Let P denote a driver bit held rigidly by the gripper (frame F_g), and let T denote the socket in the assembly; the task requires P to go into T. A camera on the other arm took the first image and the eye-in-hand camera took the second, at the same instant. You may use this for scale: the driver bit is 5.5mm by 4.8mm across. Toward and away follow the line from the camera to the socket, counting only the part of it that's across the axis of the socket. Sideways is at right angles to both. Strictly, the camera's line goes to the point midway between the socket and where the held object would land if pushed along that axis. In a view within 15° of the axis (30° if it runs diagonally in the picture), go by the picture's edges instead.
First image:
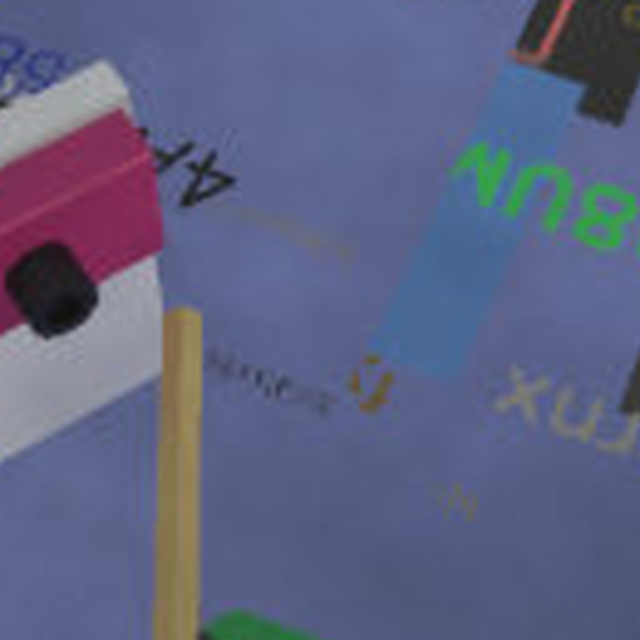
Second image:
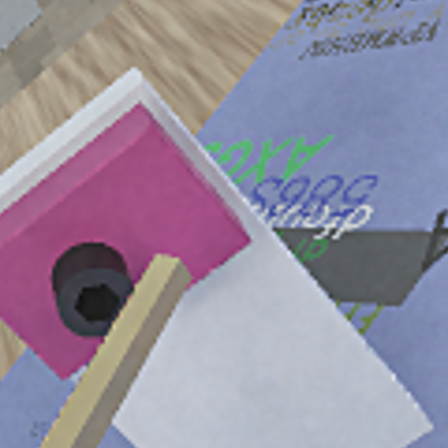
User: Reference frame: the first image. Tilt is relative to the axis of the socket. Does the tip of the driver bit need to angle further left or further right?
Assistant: Further left
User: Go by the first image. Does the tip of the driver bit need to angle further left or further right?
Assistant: Further left
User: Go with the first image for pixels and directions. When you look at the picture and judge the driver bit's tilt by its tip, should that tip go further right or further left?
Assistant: The tip should go further left.
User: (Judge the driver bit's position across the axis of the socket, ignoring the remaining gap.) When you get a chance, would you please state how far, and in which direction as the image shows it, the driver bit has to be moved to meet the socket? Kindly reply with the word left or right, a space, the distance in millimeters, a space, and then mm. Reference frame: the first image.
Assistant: left 11.8 mm
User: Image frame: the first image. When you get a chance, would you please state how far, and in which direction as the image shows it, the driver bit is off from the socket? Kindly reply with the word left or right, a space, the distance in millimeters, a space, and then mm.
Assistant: right 11.8 mm
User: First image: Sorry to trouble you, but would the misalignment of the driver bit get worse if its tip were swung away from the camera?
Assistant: Yes
